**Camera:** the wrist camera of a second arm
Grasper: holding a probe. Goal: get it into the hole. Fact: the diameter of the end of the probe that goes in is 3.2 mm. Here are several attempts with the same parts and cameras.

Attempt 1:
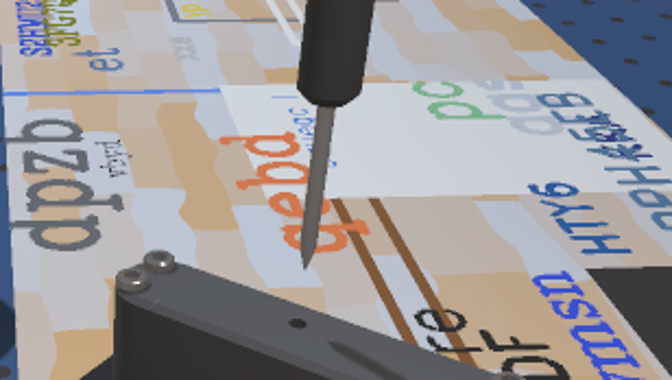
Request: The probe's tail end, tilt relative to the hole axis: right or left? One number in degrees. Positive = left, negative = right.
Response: 0
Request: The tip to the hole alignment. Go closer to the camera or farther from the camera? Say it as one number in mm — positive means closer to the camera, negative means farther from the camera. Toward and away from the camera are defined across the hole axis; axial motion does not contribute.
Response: 0
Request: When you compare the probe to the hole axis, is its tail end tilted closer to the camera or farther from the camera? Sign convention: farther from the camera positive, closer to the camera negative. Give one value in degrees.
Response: 0
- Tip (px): (305, 269)

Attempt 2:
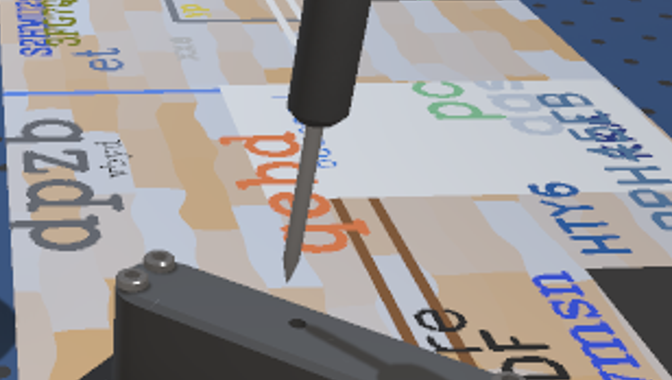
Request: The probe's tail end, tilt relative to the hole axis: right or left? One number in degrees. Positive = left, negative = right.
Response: -3
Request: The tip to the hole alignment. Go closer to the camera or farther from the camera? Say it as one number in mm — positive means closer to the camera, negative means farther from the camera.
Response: 3
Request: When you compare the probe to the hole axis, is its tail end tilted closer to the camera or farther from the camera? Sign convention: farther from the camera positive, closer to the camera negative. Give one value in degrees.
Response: 0
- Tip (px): (287, 282)

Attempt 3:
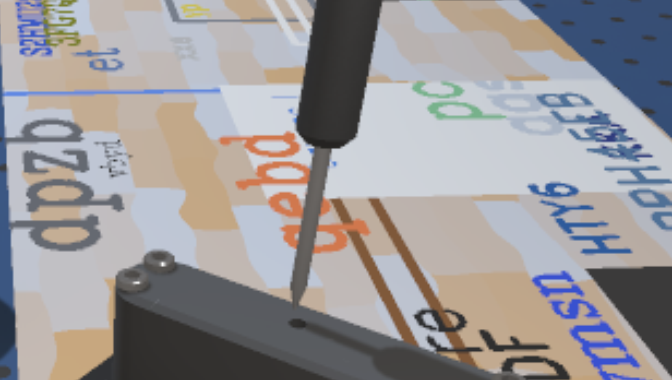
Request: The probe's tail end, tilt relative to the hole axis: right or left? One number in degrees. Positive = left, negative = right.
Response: -2
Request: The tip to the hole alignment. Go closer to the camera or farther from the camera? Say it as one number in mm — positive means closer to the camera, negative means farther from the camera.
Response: 2
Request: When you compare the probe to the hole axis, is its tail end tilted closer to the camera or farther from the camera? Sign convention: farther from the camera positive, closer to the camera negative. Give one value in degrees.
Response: 7
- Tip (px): (294, 309)

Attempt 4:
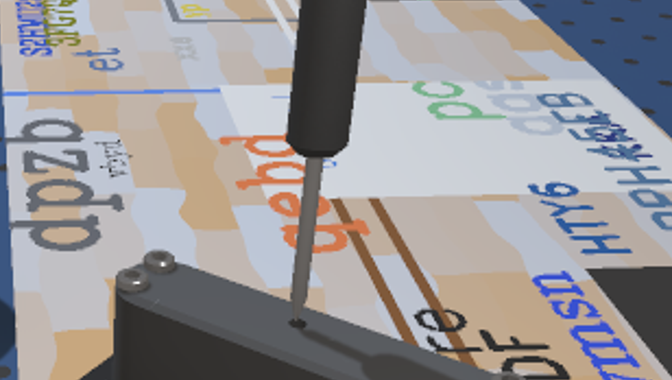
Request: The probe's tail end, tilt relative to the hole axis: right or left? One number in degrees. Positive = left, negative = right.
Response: 1
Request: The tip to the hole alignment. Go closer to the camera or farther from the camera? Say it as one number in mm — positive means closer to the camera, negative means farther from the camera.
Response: -1
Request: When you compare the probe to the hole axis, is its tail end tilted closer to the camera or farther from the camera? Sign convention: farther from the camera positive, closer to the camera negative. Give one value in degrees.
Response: 7
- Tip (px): (295, 321)

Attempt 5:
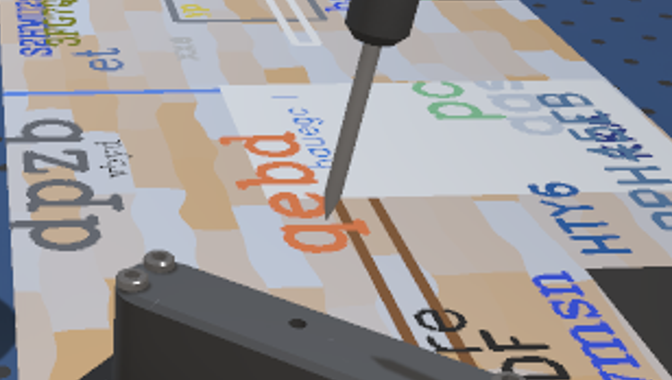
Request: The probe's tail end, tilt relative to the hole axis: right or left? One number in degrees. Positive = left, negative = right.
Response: -7
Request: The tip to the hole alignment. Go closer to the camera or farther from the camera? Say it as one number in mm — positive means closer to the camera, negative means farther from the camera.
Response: 1
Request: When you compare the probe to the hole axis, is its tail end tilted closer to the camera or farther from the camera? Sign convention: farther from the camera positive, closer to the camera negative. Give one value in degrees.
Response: 3
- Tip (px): (326, 219)
